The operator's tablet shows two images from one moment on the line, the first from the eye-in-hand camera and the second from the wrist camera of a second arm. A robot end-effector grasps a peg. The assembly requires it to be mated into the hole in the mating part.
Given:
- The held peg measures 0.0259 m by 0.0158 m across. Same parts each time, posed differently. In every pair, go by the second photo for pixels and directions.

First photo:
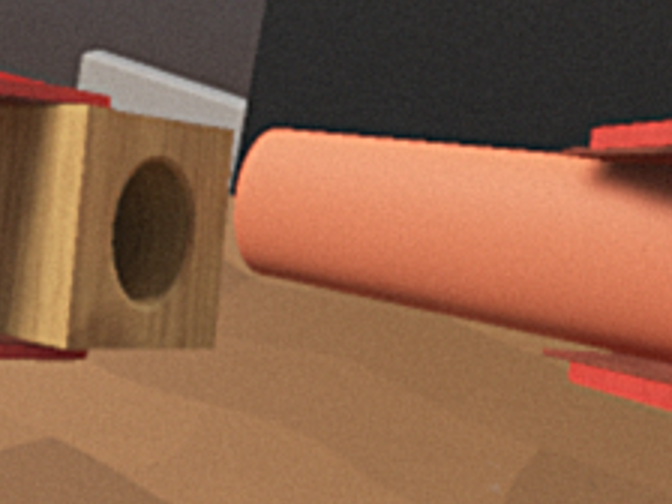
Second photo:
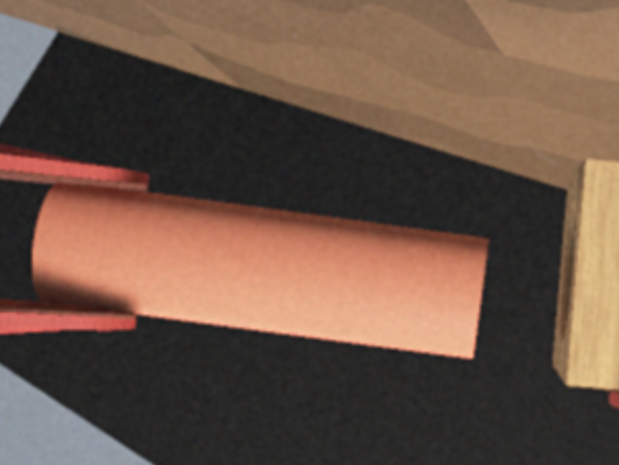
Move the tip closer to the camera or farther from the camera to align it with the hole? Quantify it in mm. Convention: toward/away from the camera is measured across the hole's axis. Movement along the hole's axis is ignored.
12.3 mm closer

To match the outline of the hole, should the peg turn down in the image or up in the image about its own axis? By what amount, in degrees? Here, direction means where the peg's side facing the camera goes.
0°

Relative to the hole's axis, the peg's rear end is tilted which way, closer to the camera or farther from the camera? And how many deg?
0°
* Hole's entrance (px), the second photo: (567,271)
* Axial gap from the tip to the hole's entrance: 17.1 mm

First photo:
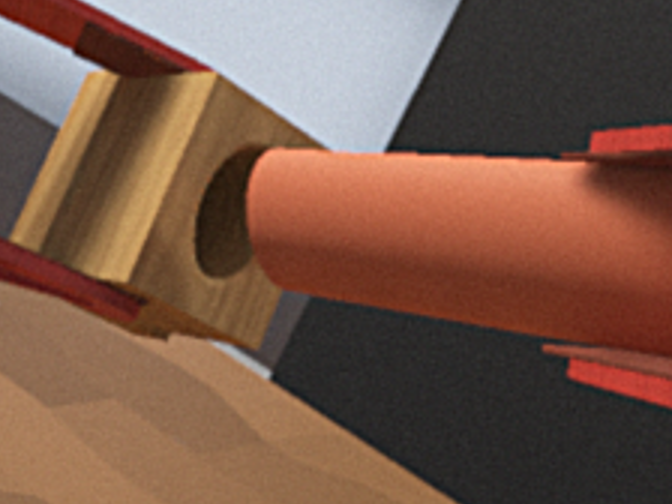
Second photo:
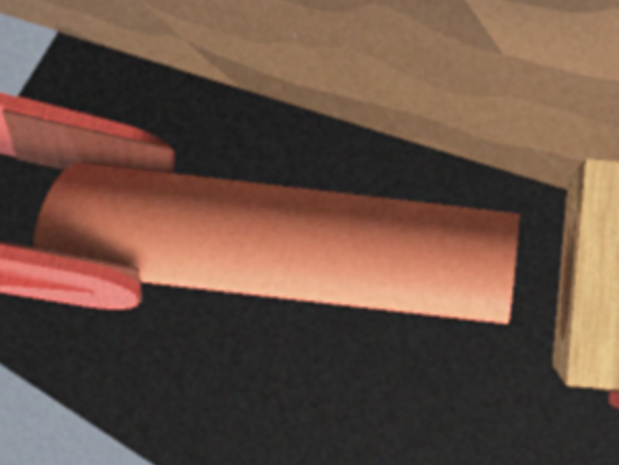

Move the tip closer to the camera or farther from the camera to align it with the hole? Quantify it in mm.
2.2 mm closer

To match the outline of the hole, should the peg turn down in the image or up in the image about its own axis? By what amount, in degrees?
40° down

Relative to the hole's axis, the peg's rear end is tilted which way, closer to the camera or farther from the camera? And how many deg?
0°
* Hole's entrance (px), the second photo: (567,271)
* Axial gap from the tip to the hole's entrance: 11.0 mm

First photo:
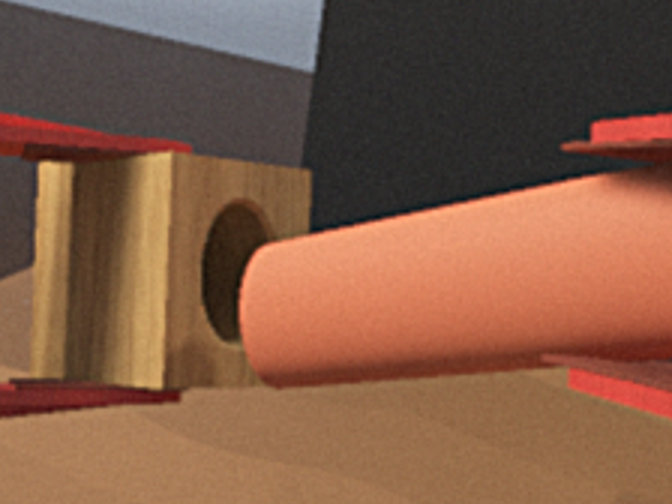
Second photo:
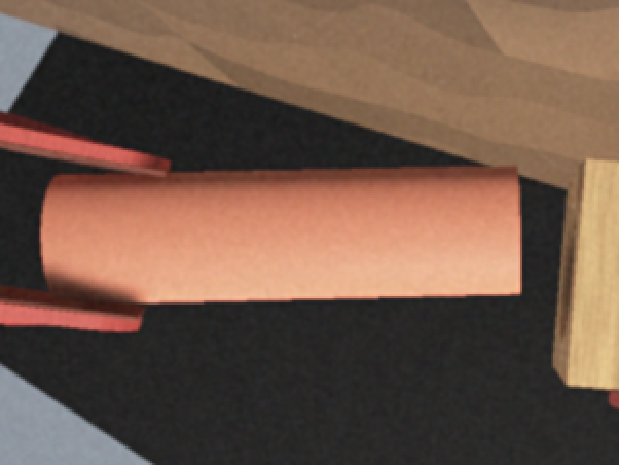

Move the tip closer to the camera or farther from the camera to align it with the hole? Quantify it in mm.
0.6 mm closer

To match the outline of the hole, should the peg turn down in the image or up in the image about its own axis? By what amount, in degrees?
0°

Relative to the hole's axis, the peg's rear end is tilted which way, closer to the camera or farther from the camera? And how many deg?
0°
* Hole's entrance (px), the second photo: (567,271)
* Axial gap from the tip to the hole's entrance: 10.6 mm

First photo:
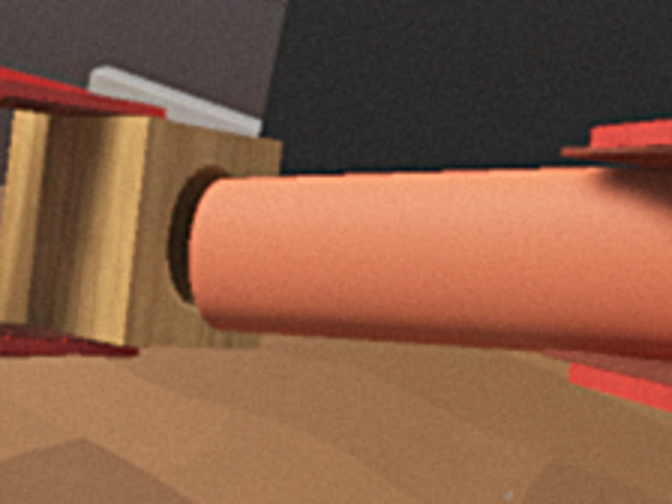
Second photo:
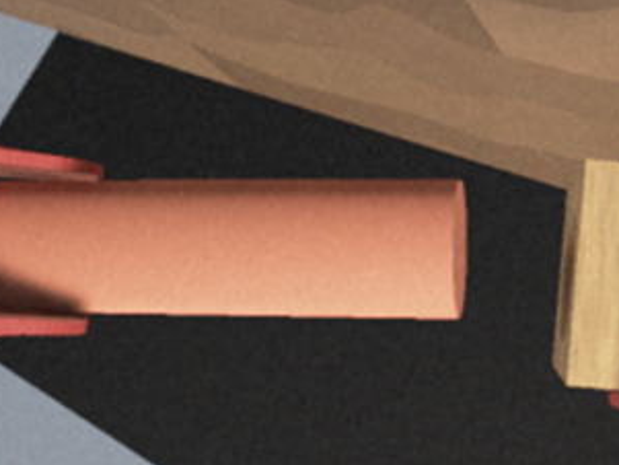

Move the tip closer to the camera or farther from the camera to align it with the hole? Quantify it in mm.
12.2 mm farther

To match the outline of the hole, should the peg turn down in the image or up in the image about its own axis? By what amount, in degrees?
1° down

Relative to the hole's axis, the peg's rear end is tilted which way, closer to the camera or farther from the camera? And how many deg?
8° farther
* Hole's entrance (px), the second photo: (567,271)
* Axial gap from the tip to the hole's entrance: 21.9 mm
